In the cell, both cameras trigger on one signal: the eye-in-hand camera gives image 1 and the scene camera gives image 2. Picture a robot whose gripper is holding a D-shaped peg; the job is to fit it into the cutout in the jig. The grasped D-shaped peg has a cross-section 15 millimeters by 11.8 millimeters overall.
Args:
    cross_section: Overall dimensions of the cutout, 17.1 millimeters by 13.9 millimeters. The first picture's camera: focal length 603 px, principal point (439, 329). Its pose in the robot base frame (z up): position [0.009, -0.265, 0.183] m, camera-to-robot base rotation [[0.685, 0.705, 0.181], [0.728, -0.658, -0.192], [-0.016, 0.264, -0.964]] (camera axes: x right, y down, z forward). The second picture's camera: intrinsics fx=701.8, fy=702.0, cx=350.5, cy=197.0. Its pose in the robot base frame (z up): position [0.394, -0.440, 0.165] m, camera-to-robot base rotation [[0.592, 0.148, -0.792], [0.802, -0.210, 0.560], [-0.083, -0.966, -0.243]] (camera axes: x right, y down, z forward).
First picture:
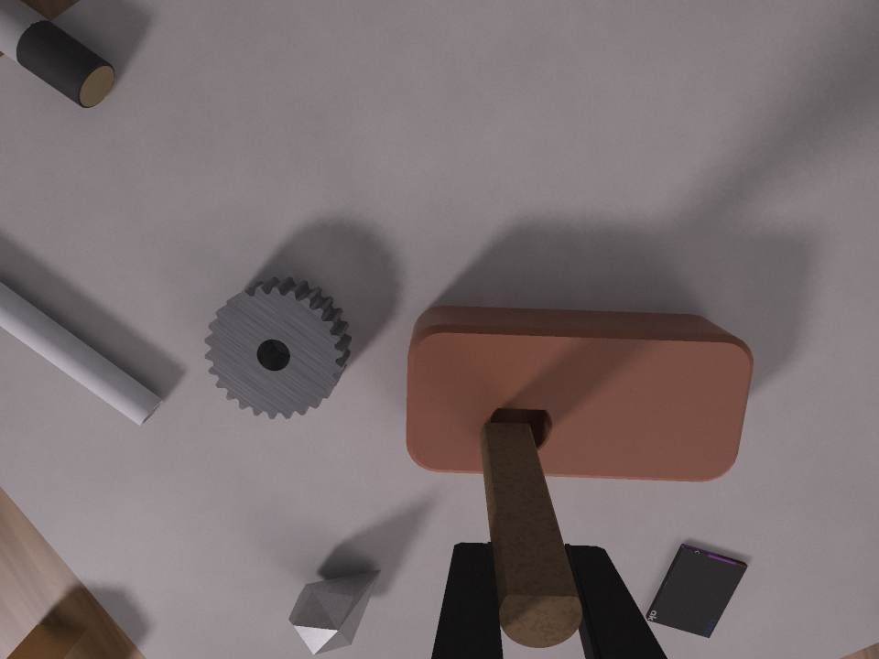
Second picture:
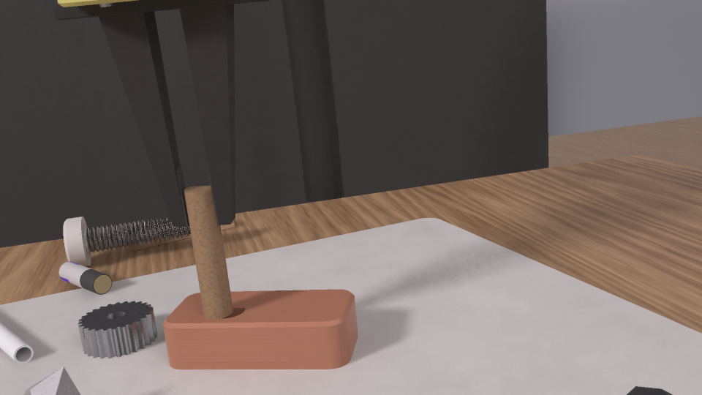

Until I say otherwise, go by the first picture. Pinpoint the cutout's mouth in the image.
(520, 427)
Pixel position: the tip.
(505, 436)
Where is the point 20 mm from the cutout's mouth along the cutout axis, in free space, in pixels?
(529, 460)
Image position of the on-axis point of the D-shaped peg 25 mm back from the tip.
(515, 485)
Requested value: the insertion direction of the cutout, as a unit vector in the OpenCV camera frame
[0.02, -0.26, 0.96]
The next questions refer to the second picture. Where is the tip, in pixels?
(218, 312)
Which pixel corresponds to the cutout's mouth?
(227, 311)
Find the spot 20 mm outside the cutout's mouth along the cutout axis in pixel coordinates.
(222, 275)
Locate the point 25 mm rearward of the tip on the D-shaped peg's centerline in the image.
(211, 267)
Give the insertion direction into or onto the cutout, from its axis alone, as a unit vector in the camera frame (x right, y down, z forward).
[0.08, 0.97, 0.24]
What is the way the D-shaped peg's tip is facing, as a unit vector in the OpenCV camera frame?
[0.08, 0.95, 0.29]
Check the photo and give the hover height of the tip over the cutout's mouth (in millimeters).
0.5
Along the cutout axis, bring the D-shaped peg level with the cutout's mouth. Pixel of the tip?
(218, 313)
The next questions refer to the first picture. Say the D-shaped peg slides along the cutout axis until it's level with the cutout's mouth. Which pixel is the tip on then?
(505, 435)
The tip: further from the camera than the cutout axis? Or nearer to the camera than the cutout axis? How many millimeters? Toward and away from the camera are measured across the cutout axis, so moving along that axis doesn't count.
1.7 mm further
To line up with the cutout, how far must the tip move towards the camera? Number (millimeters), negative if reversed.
+1.7
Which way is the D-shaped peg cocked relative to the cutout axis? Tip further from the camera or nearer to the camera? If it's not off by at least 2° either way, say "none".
Nearer
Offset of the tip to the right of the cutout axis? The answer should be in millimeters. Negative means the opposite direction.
-4.6
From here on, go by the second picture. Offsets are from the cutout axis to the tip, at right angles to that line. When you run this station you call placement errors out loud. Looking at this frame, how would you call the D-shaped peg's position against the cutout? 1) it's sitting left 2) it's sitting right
1
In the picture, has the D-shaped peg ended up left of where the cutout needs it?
Yes
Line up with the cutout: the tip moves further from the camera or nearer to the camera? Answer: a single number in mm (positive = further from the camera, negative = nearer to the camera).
+1.2
